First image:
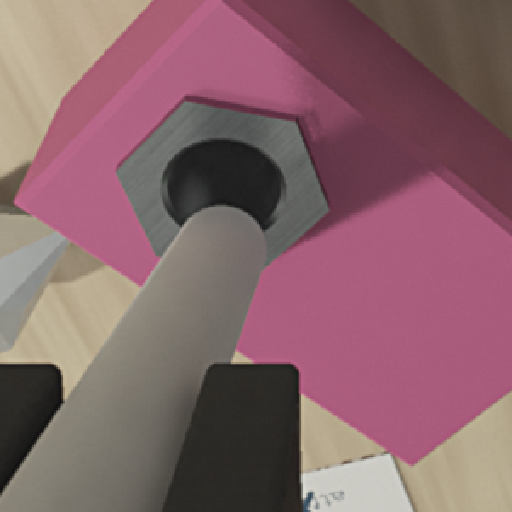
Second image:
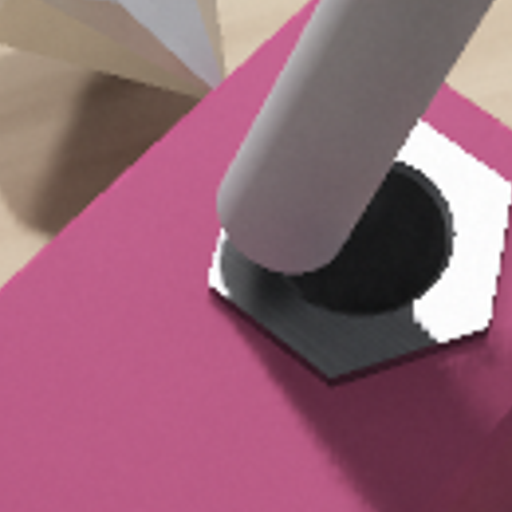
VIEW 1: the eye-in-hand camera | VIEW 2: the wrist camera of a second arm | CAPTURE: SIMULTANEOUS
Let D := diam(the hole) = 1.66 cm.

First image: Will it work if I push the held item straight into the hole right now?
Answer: No. Tilt the held item's tail end 6° right and 20° away from the camera, pivoting on its tip. Shift the held item 8 mm toward the camera. Then slide it straight in.

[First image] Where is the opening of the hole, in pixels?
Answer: (223, 191)

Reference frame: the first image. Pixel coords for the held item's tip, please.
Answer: (221, 249)

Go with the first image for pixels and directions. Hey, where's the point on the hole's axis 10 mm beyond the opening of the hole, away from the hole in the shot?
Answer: (217, 233)

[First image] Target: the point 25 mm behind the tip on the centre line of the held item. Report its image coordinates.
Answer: (192, 309)

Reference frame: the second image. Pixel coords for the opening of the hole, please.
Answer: (362, 233)

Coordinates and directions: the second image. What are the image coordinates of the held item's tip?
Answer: (281, 214)

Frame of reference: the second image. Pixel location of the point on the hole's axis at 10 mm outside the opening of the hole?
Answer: (360, 177)

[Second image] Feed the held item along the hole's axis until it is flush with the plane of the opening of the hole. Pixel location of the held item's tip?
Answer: (283, 233)

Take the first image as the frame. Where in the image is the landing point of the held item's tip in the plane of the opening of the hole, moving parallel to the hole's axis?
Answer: (223, 235)
